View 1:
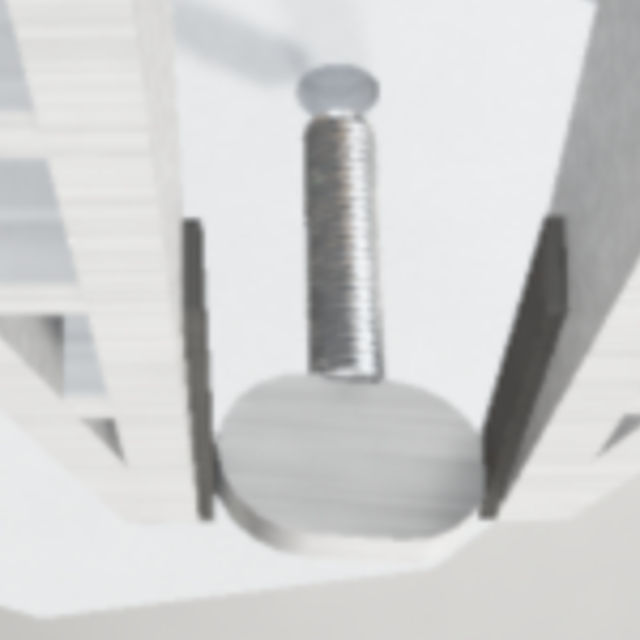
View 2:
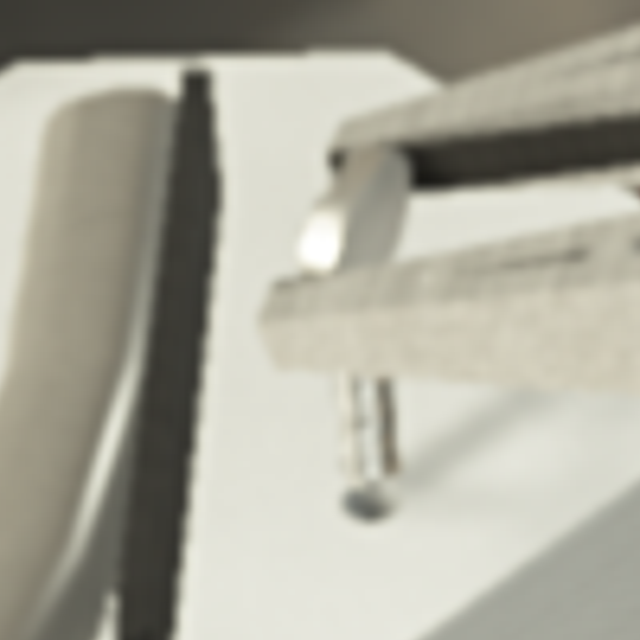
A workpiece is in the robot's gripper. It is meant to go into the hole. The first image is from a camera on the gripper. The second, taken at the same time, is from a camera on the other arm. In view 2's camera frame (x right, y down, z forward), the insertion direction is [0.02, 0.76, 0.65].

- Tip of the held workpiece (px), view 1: [339, 132]
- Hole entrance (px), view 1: [337, 92]
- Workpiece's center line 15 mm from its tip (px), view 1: [346, 364]
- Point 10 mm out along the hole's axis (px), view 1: [342, 241]
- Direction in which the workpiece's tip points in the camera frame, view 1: [0.00, -0.88, 0.48]
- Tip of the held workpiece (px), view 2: [371, 471]
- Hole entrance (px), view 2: [372, 501]
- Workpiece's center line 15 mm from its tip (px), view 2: [359, 305]
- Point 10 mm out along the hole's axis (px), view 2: [363, 393]
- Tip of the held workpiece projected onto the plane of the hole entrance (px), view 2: [373, 501]
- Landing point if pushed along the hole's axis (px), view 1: [337, 91]
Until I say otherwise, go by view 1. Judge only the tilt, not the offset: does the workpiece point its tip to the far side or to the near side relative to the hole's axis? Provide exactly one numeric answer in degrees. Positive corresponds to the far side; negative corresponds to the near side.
0
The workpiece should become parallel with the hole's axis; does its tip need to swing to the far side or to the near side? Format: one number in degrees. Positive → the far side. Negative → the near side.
0
